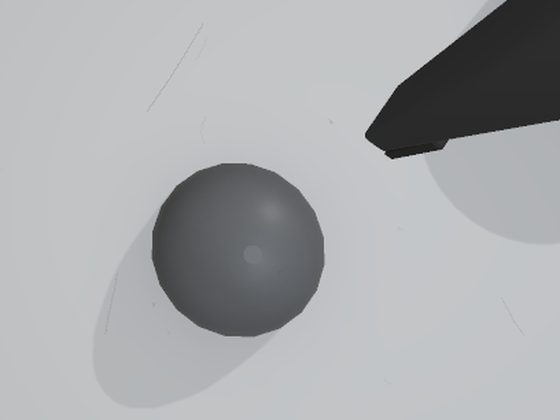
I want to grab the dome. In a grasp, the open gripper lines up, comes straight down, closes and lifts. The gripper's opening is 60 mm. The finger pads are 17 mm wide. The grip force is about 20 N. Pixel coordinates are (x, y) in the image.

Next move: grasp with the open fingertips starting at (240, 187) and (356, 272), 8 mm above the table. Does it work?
No
